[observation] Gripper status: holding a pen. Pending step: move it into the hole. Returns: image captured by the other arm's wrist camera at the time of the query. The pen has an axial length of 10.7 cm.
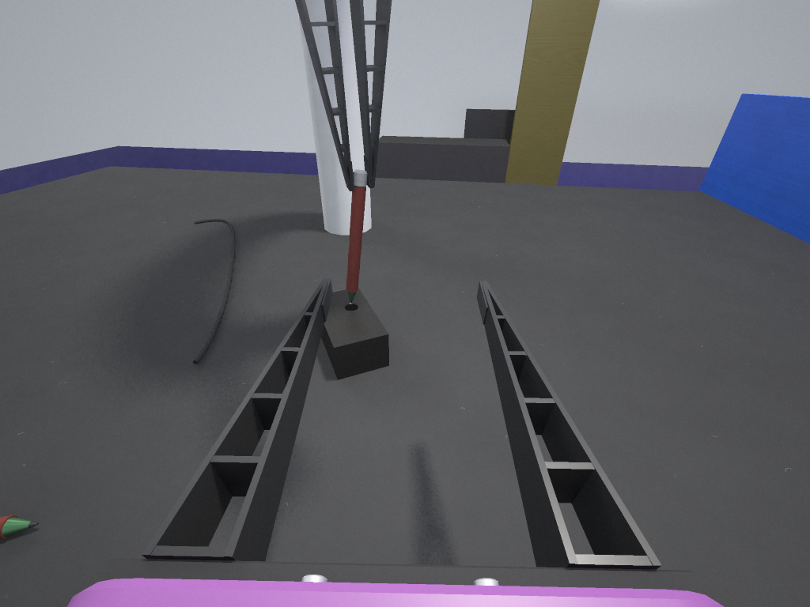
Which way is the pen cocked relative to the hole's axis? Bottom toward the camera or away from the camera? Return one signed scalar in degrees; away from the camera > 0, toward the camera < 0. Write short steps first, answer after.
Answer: If it were straight, the pen would be seen about 58° from end-on
It's seen about 60° from end-on
Its upper end leans 60 - 58 = 2° away from the camera, so its bottom points toward the camera
Answer: -2
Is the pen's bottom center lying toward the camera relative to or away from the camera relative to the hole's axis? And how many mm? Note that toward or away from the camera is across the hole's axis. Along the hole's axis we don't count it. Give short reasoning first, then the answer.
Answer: Bottom at (351, 302), hole at (351, 306)
Gap along the axis ≈ 2.4 mm
Pushed straight in, it lands at (351, 305)
Its miss has a component of 1.4 px away from the camera
Scale that way ≈ 0.63 px/mm
Offset = 1.4 / 0.63 = 2.2 mm
Answer: away, 2.2 mm
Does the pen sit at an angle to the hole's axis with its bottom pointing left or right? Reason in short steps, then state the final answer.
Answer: Bottom at (351, 302)
50 mm back along its center line: (355, 247)
If it were straight, that would be at (346, 248)
The difference has a component of 8.4 px right
At about 1.3 px/mm, that's 8.4 / 1.3 = 6.5 mm
Its upper end leans asin(6.5 / 50) = 7° that way, so its bottom points left
Answer: left
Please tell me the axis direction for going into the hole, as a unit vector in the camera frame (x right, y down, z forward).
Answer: [-0.01, 0.84, 0.54]
